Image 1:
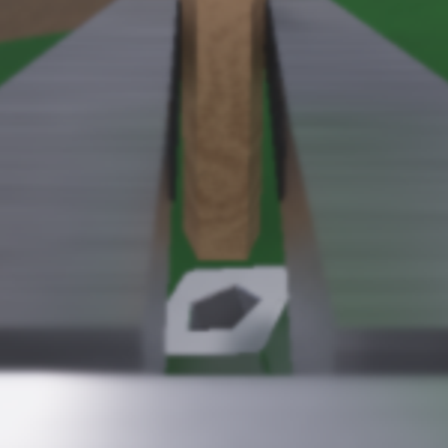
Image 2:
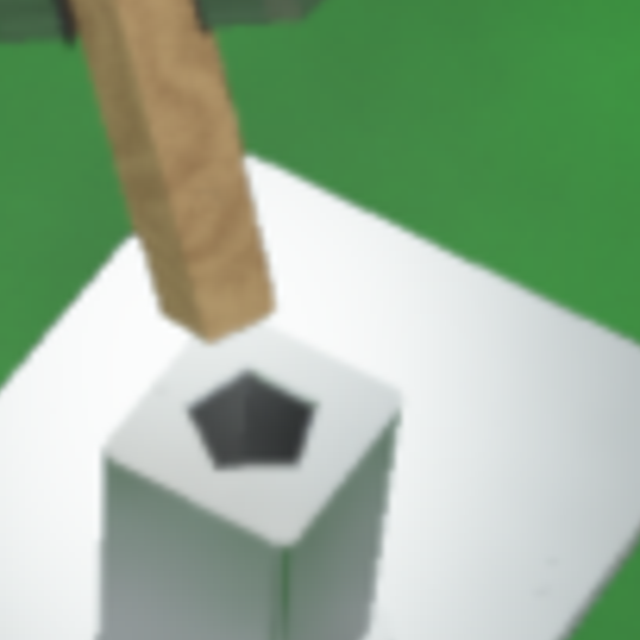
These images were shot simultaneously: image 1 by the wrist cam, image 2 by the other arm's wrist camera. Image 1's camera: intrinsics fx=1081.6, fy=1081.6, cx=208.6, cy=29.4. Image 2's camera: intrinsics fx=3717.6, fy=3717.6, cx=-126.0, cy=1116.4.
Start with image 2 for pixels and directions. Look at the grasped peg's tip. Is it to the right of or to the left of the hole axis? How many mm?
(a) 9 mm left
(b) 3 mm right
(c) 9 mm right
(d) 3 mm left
d
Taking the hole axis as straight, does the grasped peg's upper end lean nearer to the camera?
no
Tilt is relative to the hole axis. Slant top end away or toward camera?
toward
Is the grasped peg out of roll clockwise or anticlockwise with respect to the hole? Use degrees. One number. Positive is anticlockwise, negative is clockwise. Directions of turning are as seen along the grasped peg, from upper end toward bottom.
+20
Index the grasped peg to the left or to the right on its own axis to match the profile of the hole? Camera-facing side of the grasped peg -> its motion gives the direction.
left
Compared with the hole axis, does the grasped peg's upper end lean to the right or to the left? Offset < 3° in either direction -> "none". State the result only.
left
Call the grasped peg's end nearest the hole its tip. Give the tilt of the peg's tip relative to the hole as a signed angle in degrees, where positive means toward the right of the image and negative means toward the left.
+15°
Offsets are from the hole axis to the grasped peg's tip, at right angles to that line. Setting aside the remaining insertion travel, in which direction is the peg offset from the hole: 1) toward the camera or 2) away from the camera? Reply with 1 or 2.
2
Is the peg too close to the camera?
No.
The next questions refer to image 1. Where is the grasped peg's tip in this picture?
(221, 241)
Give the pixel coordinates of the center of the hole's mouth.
(221, 308)
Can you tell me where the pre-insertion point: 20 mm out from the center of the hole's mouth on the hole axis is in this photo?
(178, 183)
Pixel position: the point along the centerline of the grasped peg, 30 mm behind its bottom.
(223, 42)
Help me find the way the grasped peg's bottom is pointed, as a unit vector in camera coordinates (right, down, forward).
[0.00, 0.89, 0.45]
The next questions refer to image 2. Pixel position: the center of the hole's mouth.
(253, 421)
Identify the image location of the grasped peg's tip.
(224, 307)
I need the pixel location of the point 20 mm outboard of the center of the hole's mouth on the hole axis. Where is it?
(267, 257)
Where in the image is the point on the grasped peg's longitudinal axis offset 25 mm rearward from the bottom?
(156, 46)
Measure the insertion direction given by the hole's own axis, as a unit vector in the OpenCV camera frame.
[0.03, 0.48, 0.88]
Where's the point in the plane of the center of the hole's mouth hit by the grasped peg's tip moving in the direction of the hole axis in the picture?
(218, 396)
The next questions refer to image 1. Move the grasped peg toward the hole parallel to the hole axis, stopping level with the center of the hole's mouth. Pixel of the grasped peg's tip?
(245, 310)
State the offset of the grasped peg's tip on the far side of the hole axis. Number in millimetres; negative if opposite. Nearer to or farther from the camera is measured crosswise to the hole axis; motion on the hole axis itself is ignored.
-3
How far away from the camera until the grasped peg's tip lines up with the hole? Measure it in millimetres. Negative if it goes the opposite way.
+3
